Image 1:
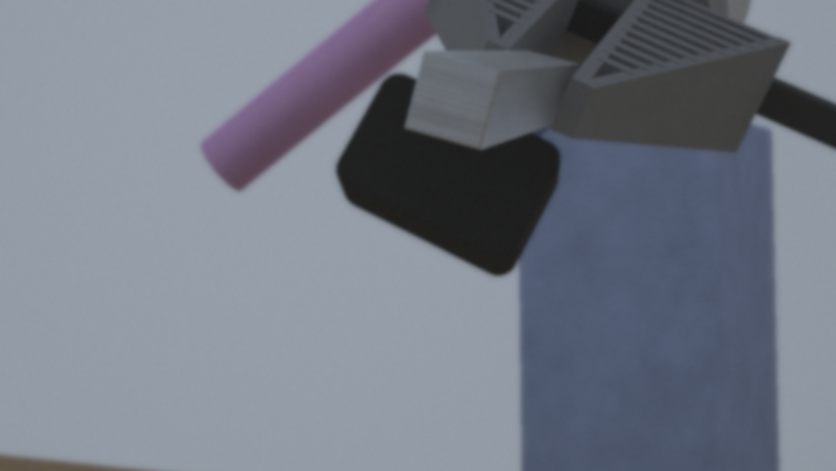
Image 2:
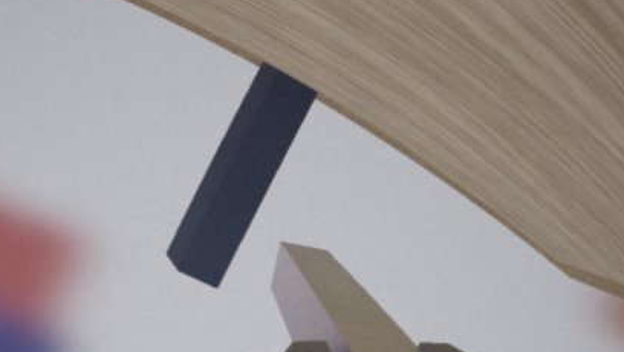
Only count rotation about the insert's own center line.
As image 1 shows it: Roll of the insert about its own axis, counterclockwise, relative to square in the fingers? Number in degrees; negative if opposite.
10
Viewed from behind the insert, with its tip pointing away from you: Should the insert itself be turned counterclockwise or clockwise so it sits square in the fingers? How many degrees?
10 degrees counterclockwise
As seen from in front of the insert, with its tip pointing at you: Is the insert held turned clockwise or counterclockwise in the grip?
Counterclockwise
